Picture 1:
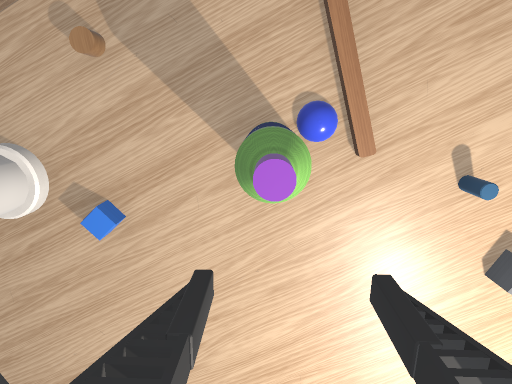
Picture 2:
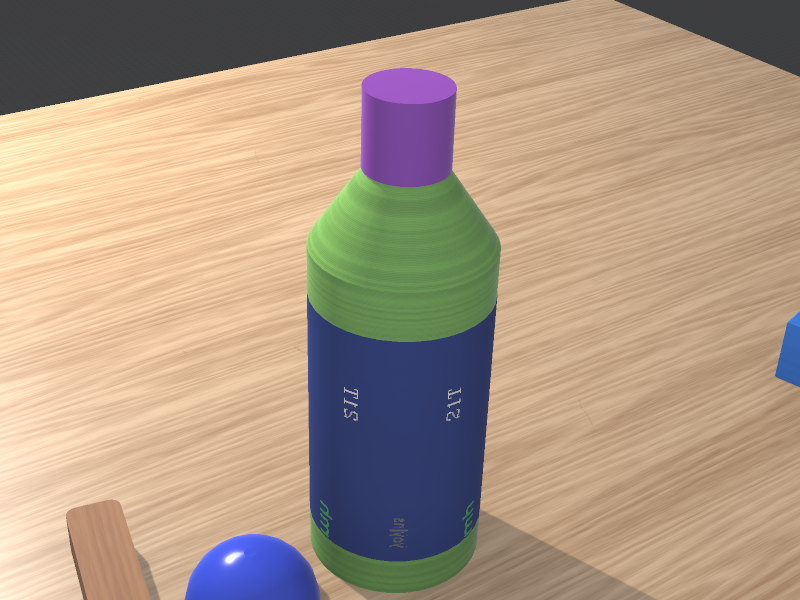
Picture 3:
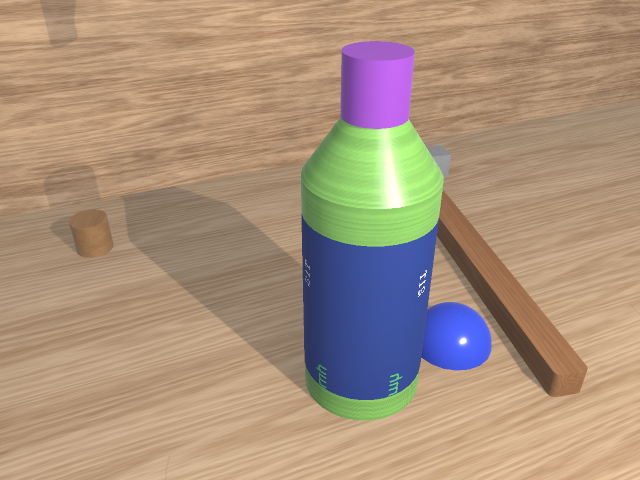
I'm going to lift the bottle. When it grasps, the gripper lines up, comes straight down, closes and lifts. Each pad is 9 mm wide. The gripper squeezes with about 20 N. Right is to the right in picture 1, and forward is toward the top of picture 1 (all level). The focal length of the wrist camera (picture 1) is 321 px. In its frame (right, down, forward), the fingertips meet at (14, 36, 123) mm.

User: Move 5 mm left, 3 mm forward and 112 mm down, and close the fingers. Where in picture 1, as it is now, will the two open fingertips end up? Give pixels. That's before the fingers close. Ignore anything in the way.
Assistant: (230, 198) and (313, 199)

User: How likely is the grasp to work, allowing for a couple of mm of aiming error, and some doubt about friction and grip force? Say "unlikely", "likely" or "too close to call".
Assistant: unlikely
